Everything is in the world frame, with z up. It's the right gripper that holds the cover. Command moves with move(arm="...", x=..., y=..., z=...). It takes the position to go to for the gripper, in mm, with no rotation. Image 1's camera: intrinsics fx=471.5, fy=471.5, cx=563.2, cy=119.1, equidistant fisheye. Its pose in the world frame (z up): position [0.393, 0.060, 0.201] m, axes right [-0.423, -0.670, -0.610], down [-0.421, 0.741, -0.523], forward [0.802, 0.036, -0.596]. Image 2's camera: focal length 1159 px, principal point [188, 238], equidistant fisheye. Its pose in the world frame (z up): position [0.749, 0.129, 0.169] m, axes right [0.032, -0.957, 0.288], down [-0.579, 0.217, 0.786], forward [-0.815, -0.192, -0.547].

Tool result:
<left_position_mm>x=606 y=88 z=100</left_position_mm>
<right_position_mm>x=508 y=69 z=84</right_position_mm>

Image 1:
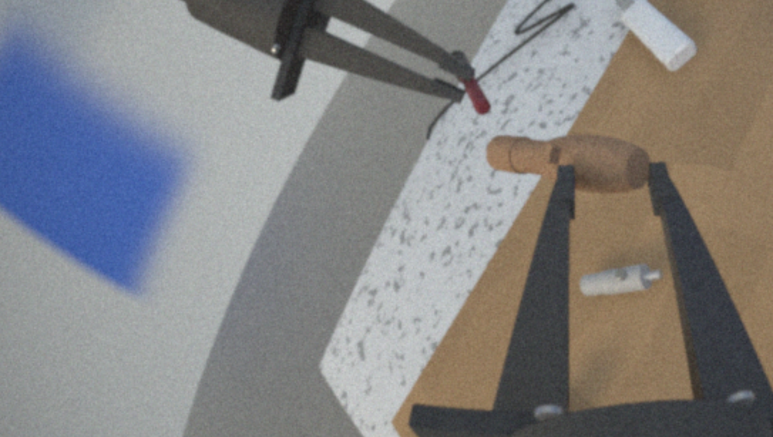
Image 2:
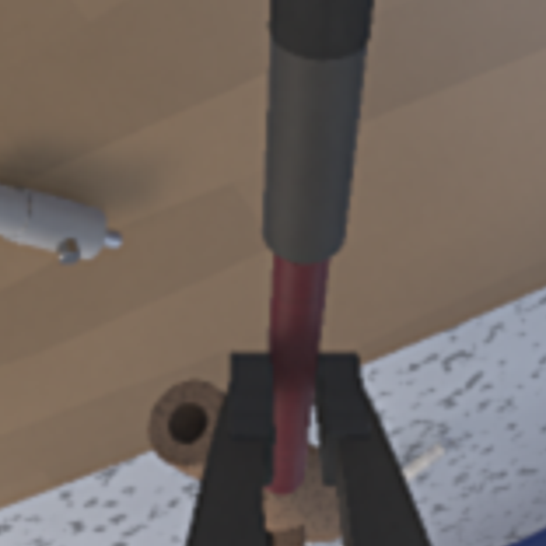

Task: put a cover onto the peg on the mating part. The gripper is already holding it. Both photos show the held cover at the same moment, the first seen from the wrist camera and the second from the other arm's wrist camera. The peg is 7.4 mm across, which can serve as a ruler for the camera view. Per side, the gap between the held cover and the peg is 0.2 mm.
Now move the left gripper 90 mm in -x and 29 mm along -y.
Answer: move(arm="left", x=516, y=59, z=100)
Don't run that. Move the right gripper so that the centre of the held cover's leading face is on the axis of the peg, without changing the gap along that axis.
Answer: move(arm="right", x=511, y=59, z=102)
